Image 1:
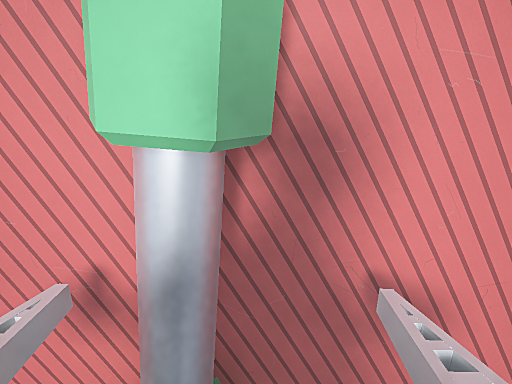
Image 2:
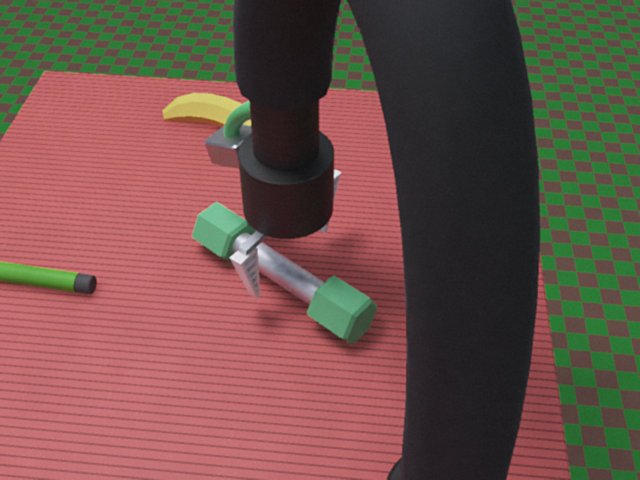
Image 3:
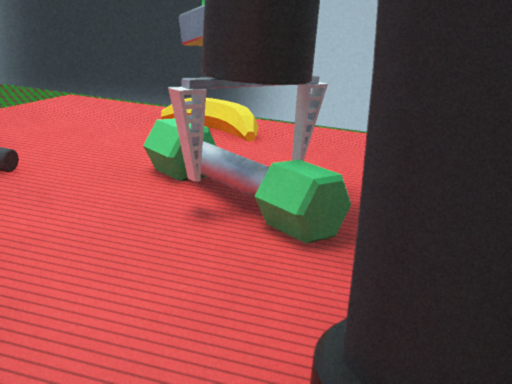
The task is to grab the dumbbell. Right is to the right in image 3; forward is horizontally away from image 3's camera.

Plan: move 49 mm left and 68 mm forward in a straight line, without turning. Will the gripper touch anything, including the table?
No.
